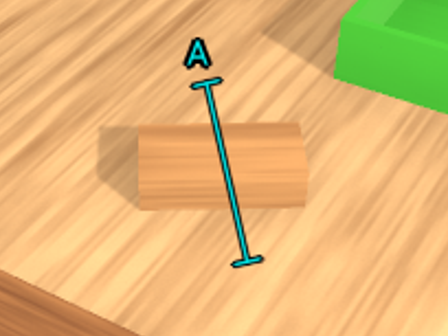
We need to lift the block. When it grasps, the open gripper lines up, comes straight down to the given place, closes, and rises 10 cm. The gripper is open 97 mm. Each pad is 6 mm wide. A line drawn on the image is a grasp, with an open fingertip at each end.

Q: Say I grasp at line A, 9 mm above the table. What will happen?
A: It's held firmly, and lifts cleanly.
